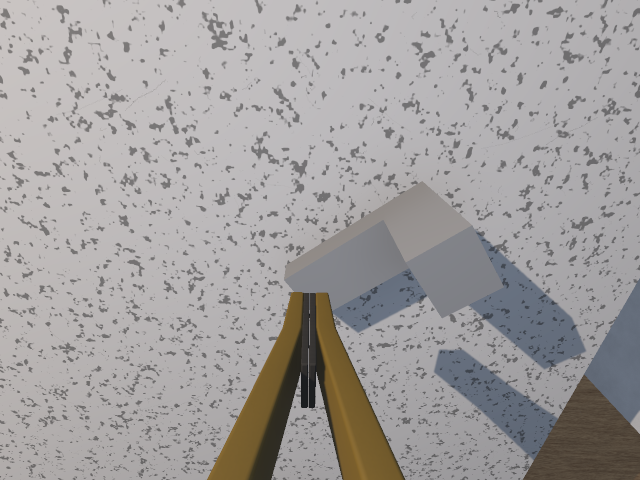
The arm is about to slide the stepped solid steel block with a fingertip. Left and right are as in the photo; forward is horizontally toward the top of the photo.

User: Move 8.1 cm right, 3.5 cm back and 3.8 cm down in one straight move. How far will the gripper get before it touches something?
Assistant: All the way
